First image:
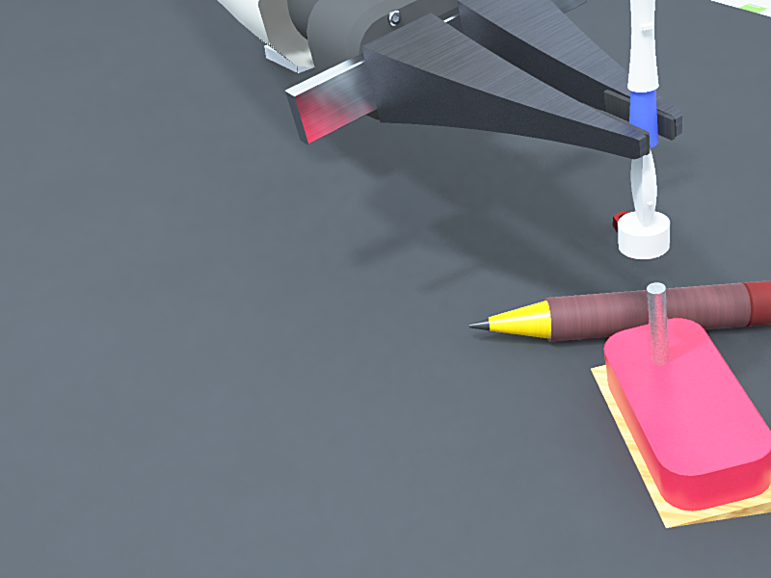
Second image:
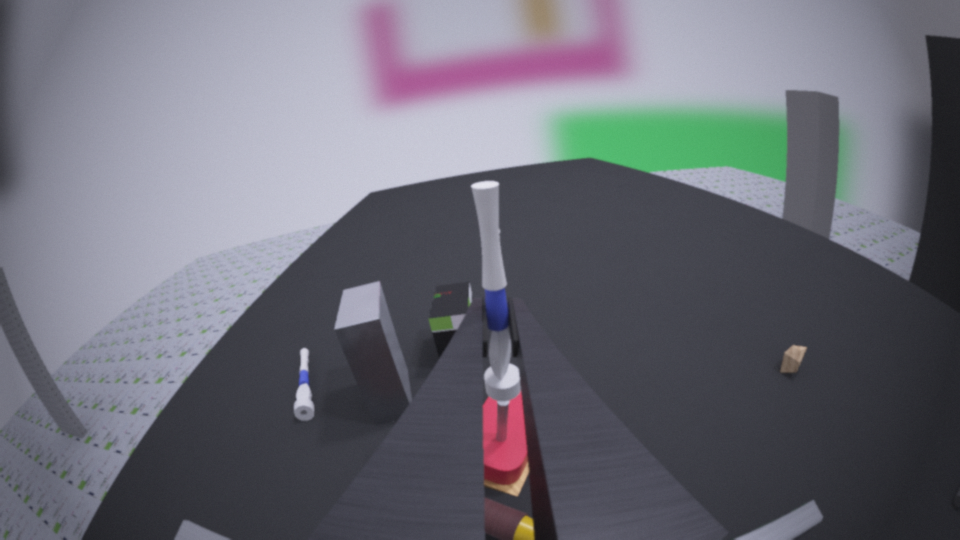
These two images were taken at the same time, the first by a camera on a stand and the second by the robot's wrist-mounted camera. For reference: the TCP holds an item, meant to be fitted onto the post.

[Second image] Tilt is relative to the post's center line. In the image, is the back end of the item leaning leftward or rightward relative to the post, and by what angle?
Leftward, 5°

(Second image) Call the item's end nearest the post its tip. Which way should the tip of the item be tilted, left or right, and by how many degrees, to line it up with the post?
Left, 5 degrees

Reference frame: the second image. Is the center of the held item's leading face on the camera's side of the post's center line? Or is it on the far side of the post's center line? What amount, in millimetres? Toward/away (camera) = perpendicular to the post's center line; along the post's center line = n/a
Camera's side, 5 mm

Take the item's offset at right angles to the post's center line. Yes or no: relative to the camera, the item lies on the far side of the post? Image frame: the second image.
No

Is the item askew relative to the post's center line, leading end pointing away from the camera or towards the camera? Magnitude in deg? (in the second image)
Away, 1 deg
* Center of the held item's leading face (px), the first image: (643, 246)
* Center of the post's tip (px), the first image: (656, 288)
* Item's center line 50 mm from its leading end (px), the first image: (643, 94)
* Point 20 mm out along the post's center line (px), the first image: (652, 235)
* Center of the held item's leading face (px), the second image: (503, 388)
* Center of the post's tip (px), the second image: (503, 401)
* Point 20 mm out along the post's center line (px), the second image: (504, 370)
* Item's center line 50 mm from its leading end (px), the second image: (495, 290)
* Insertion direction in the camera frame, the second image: [0.01, 0.89, 0.46]
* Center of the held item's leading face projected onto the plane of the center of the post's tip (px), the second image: (502, 408)
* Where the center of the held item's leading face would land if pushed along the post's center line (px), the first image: (646, 281)
